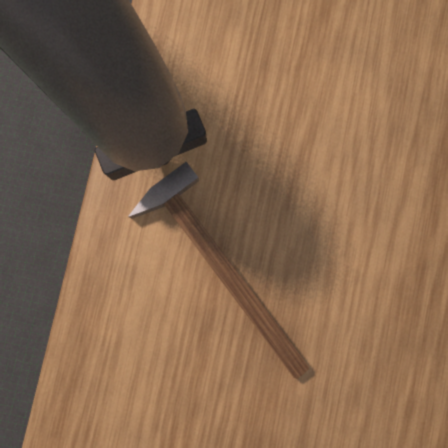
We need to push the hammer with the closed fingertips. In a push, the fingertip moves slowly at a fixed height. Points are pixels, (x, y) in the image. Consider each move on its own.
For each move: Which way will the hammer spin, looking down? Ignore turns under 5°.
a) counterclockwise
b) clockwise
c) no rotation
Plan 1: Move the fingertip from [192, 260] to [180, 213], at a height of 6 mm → a
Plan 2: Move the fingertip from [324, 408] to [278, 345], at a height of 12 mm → c
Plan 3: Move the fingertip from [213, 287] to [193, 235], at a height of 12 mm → a
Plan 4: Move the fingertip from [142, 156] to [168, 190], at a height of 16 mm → c
